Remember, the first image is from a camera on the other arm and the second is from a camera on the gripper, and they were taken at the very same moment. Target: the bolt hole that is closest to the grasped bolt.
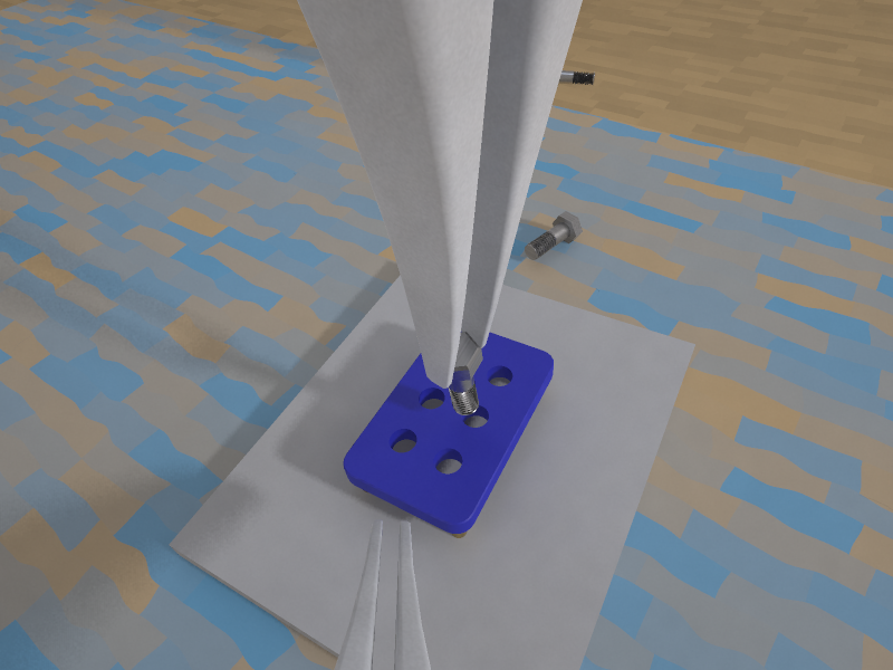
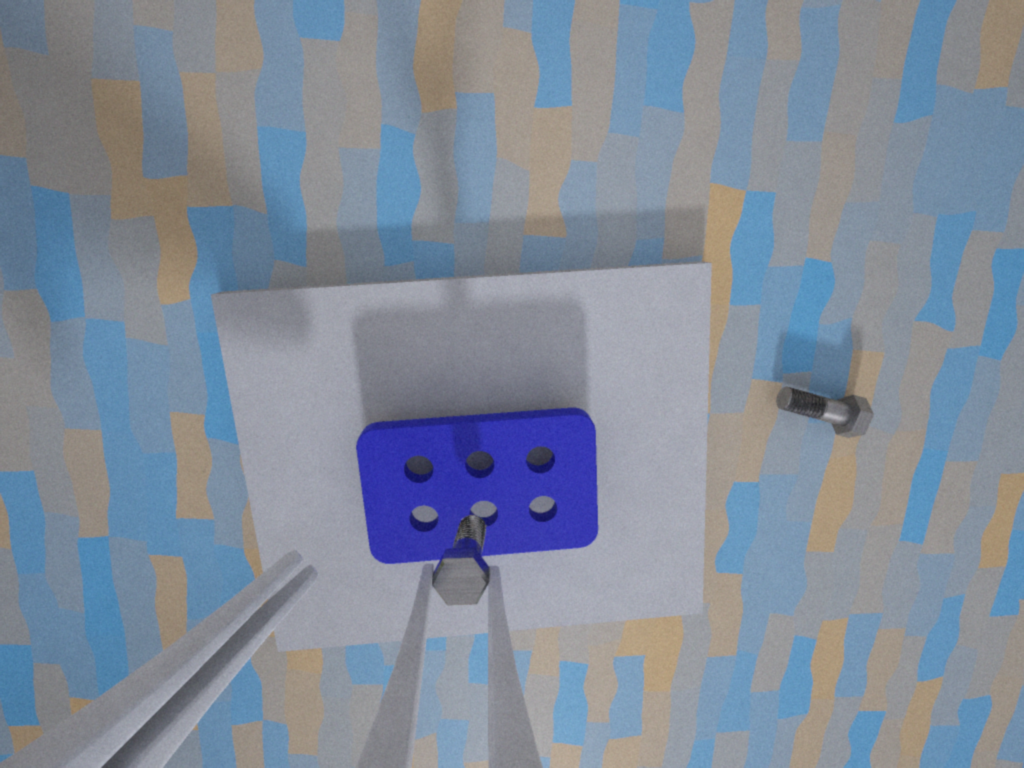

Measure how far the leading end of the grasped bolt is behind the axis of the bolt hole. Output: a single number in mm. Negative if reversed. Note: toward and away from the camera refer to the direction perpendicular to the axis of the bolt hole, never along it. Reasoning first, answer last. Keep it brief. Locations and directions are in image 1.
Image 1: tip at (465, 404), bolt hole at (475, 416)
Image 2: tip at (472, 526), bolt hole at (483, 514)
Let g be the gap along the axis, d the offset away from image 1's camera, and s the offset to the right in image 1
s ≈ -2.6 mm
In image 1 it looks 3.5 mm out along the axis: 0.57 g + 0.82 d + 0.01 s = 3.5
In image 2 it looks 3.4 mm out along the axis: 0.46 g - 0.5 d + 0.73 s = 3.4
Solving: g = 9.2 mm, d = -2.1 mm
So: -2.1
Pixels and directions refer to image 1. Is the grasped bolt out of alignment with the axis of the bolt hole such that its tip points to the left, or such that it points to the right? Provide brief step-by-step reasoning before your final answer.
Tip at (465, 404)
20 mm back along its center line: (457, 367)
If it were straight, that would be at (462, 362)
The difference has a component of 5.0 px to the left
At about 3.64 px/mm, that's 5.0 / 3.64 = 1.4 mm
Its rear end leans asin(1.4 / 20) = 4° that way, so its tip points to the right
So: right
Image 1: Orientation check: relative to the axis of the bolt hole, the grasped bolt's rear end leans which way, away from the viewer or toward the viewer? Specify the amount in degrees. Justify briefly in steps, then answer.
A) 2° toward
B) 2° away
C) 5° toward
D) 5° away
If it were straight, the grasped bolt would be seen about 36° from end-on
It's seen about 31° from end-on
Its rear end leans 36 - 31 = 5° toward the viewer, so its tip points away from the viewer
So: C
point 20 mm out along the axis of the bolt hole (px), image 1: (472, 376)
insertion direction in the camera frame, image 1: [0.07, 0.67, 0.74]
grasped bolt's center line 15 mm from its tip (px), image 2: (466, 554)
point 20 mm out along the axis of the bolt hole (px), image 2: (484, 549)
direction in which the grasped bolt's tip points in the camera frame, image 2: [0.04, -0.24, 0.97]
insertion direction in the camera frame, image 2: [-0.06, -0.25, 0.97]
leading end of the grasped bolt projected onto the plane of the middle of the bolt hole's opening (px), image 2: (473, 511)
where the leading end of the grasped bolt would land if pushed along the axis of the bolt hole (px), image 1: (467, 422)
